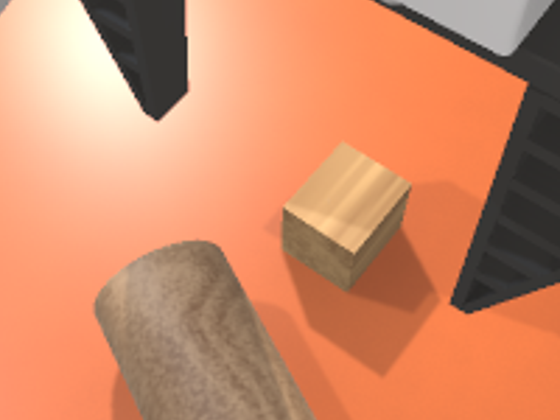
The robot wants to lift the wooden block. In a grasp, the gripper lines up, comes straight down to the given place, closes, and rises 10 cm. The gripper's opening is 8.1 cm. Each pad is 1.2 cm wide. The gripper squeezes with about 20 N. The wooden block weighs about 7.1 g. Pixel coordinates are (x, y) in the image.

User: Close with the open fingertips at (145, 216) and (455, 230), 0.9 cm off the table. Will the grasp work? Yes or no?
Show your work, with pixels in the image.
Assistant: Way in: clear.
The fingers overlap it by 1.2 cm from their tips.
Width at the pads: 3.1 cm
Once gripped, the pads press on it head-on.
Weight: about 7.1 g
Center of mass: (344, 217), 0.2 cm horizontally from the middle of where it's gripped
The pads can hold that.
Answer: Yes
